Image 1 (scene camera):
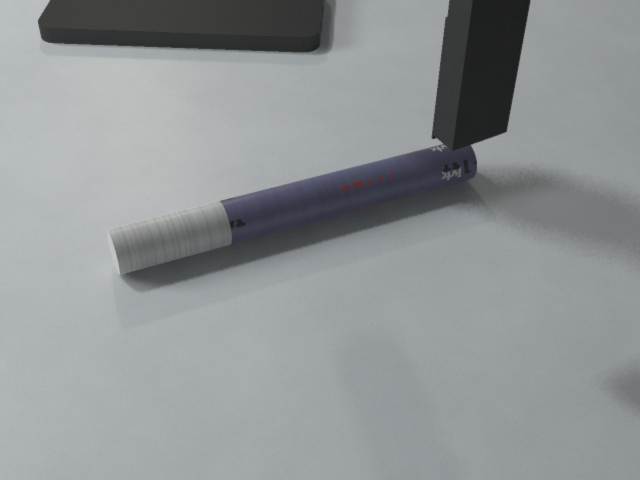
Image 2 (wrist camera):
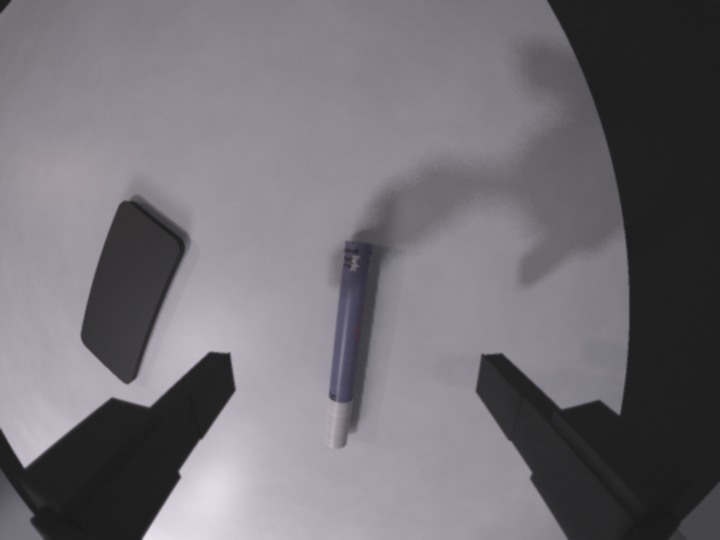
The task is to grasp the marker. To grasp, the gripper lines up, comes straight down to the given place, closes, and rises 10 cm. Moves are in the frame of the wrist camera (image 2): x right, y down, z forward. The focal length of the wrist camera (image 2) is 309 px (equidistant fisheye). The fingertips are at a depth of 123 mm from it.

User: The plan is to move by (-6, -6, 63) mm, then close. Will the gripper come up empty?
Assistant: No.

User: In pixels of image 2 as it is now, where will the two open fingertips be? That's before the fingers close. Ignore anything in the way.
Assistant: (262, 330) and (432, 332)

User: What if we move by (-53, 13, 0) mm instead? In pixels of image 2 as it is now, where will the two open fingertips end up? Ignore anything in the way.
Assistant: (145, 384) and (357, 406)

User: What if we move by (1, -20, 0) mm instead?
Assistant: (232, 327) and (483, 328)

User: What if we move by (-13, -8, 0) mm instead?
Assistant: (206, 353) and (451, 358)

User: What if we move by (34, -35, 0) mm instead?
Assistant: (307, 293) and (547, 292)
